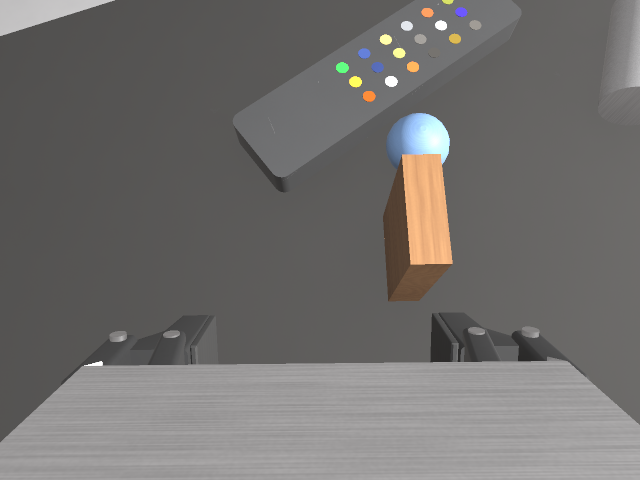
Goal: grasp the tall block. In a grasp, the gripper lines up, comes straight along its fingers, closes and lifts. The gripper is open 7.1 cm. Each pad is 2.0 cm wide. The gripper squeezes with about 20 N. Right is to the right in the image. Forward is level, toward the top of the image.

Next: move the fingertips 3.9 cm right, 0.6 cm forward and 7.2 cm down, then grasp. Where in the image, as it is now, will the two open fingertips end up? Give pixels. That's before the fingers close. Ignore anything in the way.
[332, 349] and [481, 347]

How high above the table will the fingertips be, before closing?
1.2 cm

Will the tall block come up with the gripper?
No

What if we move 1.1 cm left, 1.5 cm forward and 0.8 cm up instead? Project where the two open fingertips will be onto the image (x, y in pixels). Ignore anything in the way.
[182, 294] and [398, 292]

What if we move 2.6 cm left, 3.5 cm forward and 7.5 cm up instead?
[33, 132] and [368, 127]
